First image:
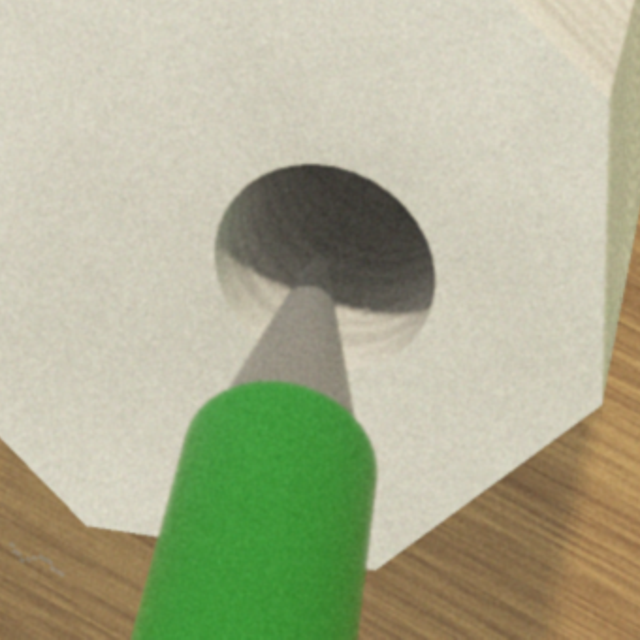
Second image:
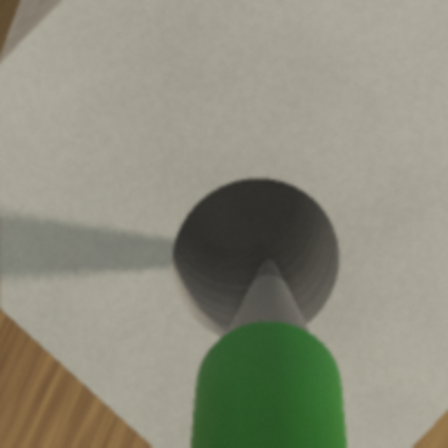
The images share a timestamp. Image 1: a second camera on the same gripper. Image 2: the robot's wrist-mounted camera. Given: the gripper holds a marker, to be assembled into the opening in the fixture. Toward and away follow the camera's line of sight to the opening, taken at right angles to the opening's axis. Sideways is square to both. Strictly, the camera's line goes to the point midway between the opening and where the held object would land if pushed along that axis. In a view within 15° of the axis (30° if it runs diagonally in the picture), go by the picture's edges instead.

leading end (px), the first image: x=318, y=264
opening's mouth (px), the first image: x=323, y=268
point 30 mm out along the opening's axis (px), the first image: x=232, y=446
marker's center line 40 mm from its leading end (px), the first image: x=257, y=576
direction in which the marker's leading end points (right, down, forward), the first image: [0.20, -0.38, 0.90]
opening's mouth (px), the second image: x=256, y=260
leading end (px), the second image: x=268, y=265
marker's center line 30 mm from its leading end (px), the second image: x=268, y=402
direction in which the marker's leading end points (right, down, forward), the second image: [0.00, -0.18, 0.98]
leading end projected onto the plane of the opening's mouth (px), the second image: x=267, y=260
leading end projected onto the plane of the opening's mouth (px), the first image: x=322, y=254

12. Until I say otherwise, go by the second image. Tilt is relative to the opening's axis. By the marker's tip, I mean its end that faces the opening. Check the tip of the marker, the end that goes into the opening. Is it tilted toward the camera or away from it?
Toward the camera

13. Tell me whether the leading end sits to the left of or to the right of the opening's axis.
right

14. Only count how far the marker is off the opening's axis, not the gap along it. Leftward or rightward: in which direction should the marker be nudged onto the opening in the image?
Leftward

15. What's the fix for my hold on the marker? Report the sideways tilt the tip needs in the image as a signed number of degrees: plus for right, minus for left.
-7°

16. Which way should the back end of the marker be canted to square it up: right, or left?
It should be canted right.

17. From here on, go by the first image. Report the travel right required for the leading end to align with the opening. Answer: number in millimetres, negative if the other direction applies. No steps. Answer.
0.5

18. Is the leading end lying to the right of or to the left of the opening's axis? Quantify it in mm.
left, 0.5 mm

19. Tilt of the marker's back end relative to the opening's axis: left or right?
right

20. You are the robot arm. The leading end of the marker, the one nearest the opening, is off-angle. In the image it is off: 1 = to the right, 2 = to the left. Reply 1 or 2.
2
